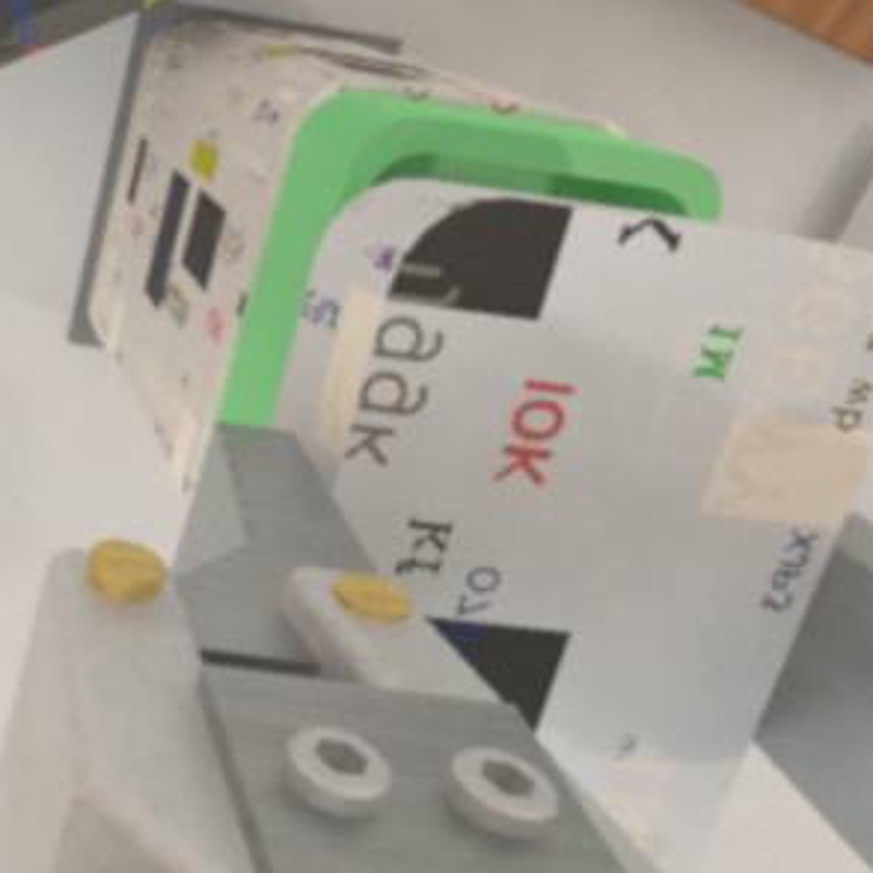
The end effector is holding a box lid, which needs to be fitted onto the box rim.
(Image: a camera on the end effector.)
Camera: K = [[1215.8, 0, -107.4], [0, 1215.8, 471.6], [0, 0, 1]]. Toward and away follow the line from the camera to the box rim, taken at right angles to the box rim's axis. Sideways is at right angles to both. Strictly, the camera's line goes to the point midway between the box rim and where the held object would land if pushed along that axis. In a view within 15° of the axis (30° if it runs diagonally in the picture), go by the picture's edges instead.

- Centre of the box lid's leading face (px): [472, 528]
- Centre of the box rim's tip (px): [461, 397]
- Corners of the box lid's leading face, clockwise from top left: [336, 165], [805, 235], [582, 822], [179, 786]
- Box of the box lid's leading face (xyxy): [179, 165, 805, 822]
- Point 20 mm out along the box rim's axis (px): [553, 475]
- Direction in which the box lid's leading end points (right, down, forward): [-0.06, -0.33, 0.94]
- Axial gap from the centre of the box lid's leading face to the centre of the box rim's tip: 24 mm
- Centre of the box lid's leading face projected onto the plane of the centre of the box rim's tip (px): [375, 425]
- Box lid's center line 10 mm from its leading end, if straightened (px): [524, 583]
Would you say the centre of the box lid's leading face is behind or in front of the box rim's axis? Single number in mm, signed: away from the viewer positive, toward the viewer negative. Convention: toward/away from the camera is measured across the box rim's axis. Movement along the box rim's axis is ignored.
-5
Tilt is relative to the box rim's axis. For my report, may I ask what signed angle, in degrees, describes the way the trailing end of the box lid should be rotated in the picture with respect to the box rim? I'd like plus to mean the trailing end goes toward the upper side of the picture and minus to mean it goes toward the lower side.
-7°
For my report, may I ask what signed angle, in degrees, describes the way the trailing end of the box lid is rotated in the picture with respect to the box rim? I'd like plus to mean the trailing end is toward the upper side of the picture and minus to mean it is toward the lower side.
+7°
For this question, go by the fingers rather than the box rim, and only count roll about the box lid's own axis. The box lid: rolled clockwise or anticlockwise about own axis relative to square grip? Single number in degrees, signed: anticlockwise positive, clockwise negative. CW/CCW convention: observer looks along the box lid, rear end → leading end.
0
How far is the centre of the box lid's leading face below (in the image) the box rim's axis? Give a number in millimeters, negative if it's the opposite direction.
8
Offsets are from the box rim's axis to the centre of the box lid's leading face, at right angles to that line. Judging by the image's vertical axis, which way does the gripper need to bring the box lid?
Up
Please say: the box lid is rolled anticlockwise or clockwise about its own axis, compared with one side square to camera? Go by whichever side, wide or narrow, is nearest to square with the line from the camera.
Anticlockwise
